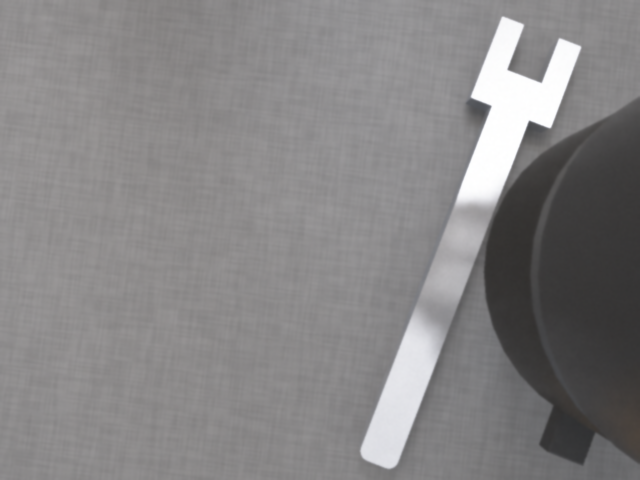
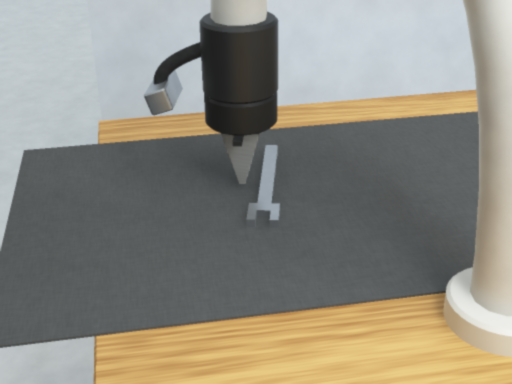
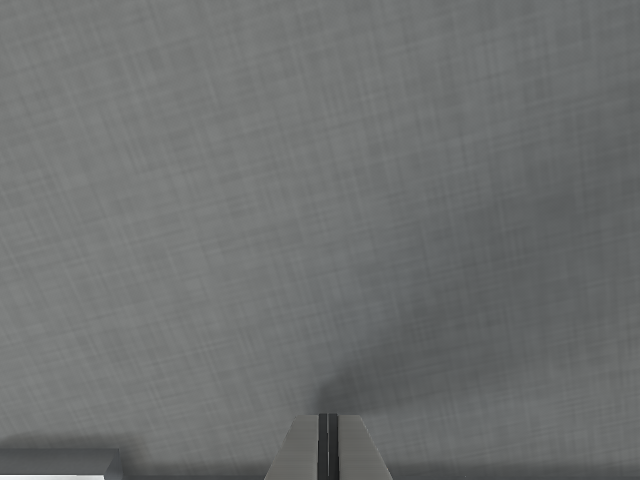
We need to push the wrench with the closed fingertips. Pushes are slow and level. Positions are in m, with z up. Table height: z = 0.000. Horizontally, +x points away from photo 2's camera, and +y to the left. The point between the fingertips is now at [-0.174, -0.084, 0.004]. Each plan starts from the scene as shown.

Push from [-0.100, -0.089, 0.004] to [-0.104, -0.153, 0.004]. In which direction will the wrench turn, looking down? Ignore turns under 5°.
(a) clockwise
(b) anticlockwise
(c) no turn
a

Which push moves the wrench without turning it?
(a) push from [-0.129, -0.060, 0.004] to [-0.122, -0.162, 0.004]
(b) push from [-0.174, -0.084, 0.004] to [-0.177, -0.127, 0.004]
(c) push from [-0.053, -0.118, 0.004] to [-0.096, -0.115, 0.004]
(c)

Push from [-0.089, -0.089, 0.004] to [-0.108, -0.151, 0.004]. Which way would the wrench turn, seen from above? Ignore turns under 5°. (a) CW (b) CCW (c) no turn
a

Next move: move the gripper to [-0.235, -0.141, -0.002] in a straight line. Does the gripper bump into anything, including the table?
Yes.
